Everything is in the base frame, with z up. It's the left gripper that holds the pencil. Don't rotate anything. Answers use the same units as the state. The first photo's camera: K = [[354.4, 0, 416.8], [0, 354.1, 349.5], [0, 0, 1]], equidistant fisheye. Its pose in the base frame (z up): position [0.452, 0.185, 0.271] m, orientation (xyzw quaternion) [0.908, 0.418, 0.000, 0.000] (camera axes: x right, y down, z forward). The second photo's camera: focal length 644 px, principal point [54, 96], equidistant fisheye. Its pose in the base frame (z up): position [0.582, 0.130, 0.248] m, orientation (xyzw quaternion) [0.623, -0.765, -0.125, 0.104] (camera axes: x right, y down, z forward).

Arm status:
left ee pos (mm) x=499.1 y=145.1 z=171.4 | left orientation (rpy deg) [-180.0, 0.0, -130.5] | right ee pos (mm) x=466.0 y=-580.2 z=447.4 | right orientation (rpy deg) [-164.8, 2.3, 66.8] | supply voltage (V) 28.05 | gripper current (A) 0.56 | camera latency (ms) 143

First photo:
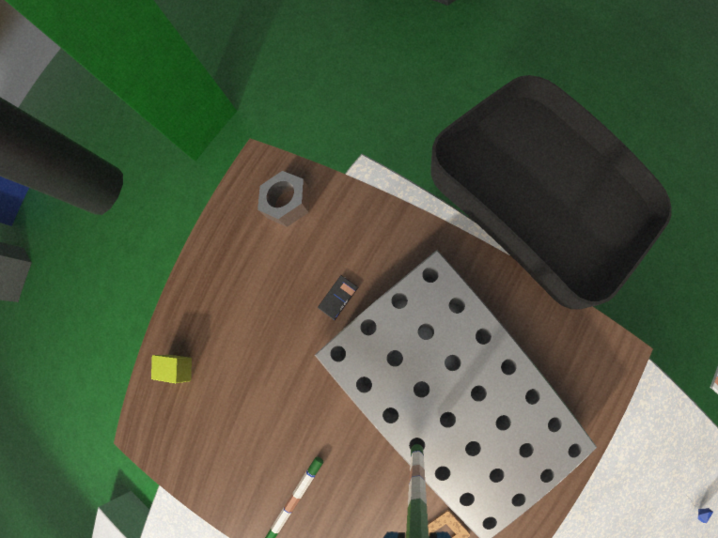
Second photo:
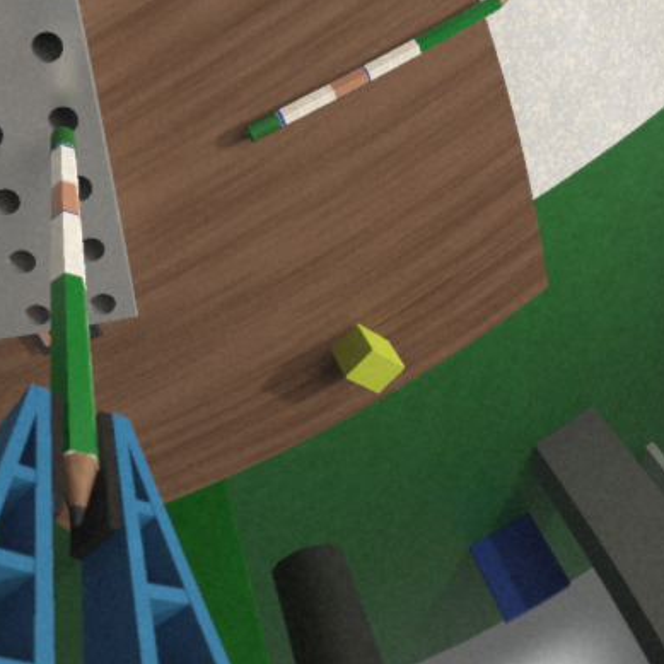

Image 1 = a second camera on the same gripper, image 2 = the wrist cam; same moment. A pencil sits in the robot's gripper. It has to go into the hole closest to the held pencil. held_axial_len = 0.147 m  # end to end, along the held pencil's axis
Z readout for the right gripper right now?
447.4

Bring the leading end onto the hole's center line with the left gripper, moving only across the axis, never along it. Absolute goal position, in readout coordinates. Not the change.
x=499.6 y=144.7 z=171.4

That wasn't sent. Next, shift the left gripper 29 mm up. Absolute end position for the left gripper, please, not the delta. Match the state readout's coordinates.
x=499.1 y=145.1 z=200.4
